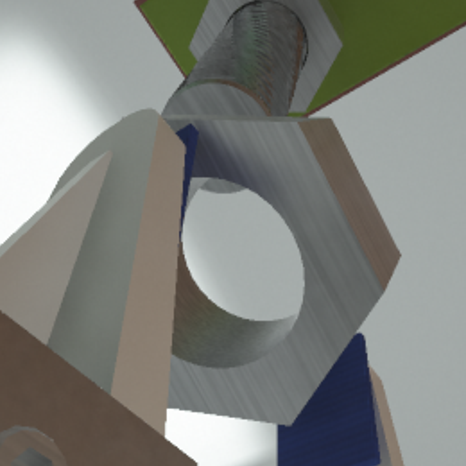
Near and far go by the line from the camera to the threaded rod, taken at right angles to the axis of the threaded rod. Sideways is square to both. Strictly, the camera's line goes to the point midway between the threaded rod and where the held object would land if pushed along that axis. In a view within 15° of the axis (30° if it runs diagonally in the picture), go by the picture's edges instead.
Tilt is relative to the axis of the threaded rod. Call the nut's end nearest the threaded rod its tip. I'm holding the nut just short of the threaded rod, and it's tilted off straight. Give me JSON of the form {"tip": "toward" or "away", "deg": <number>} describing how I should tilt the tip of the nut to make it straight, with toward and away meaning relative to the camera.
{"tip": "toward", "deg": 12}
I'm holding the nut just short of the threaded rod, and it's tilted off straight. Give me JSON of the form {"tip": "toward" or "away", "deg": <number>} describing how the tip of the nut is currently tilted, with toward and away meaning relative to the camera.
{"tip": "away", "deg": 12}
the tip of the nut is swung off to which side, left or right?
right
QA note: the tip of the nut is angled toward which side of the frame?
Right
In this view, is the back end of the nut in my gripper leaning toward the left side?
Yes
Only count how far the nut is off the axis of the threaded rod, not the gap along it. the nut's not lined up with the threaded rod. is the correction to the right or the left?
to the left
